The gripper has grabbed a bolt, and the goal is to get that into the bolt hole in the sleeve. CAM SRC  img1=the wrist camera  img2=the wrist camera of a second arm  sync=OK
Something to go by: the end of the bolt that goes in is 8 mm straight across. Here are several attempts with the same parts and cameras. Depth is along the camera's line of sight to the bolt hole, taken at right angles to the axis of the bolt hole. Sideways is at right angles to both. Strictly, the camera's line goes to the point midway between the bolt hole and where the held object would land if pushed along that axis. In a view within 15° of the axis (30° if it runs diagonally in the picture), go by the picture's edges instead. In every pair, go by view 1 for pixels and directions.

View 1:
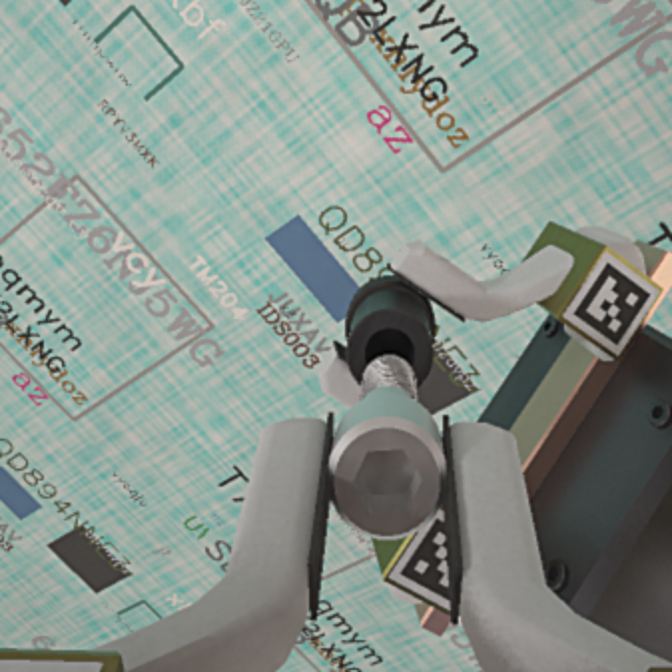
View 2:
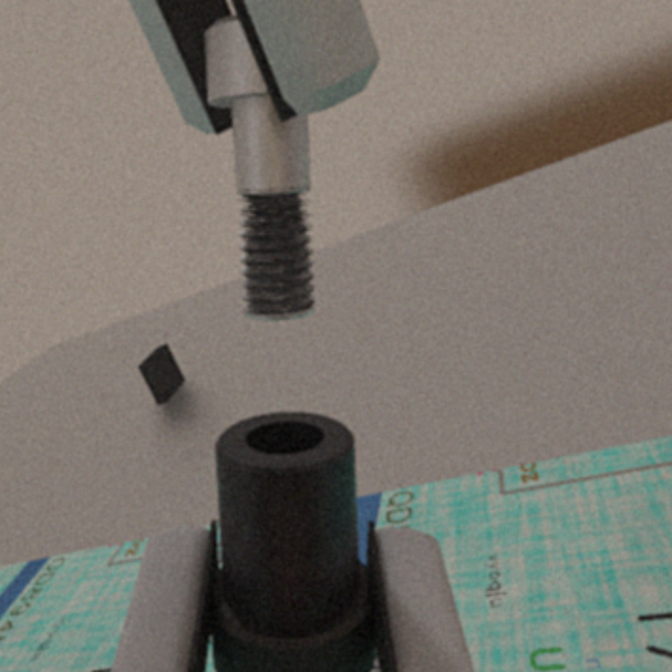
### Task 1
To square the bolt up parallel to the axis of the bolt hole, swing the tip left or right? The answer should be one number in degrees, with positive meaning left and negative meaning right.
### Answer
0

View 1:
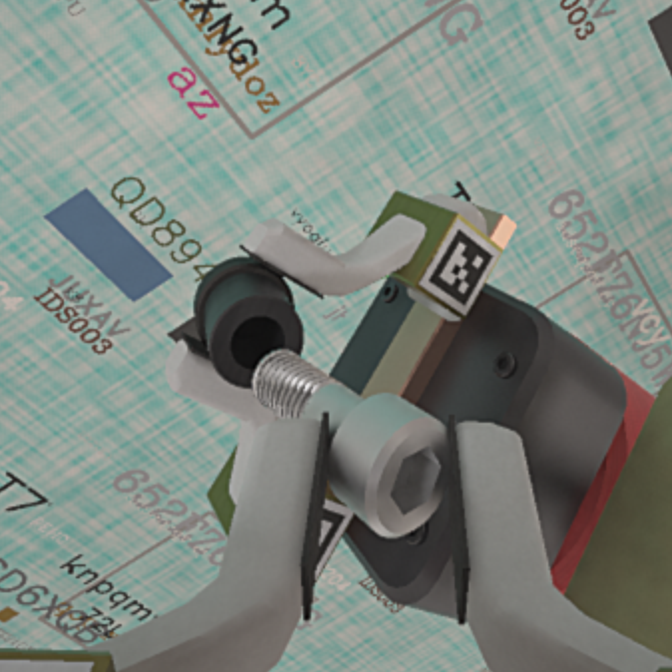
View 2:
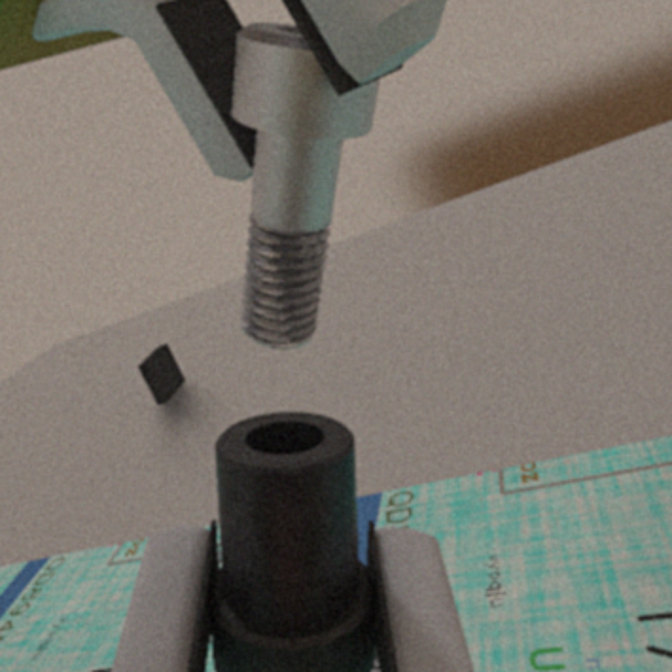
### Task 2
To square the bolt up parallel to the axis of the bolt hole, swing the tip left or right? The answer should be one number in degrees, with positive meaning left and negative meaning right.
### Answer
-18

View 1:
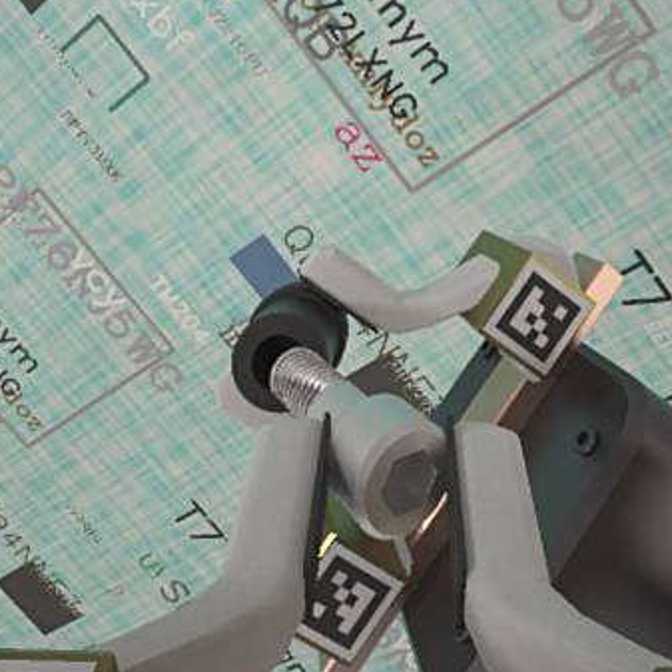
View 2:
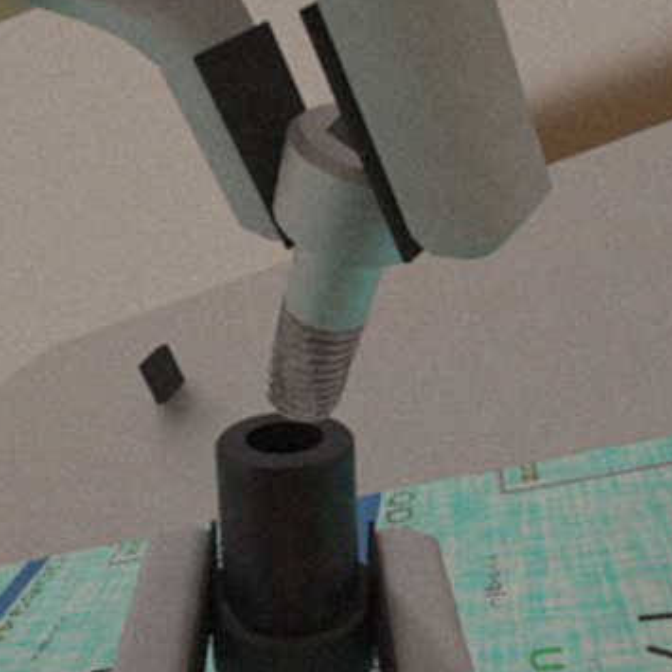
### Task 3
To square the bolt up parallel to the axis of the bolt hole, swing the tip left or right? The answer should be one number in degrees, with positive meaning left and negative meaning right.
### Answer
-32

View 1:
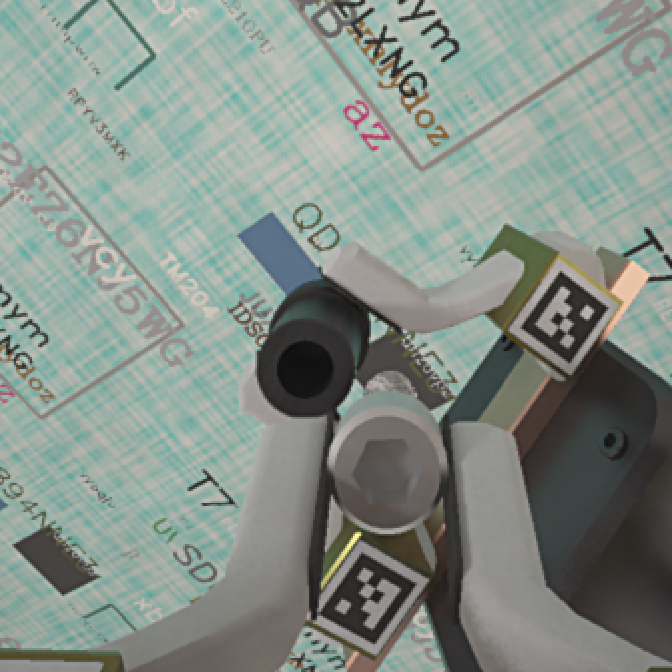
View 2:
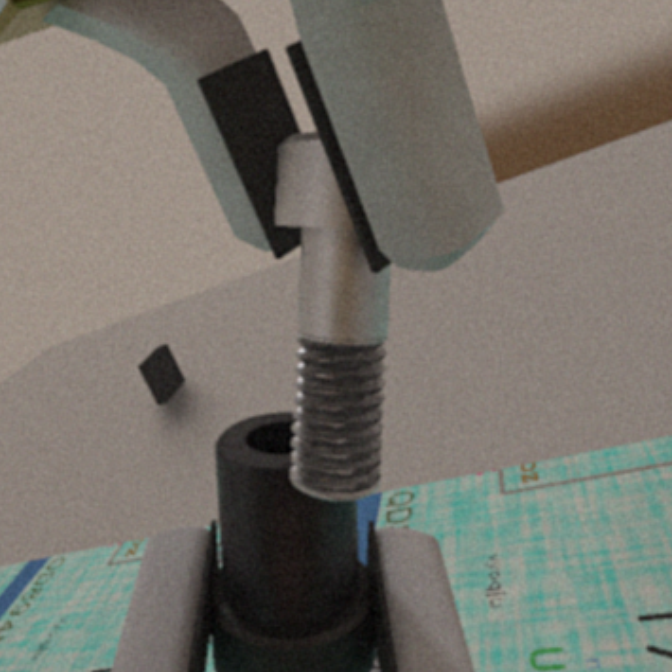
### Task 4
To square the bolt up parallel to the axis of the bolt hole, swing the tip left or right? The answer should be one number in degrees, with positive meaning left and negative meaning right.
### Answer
1
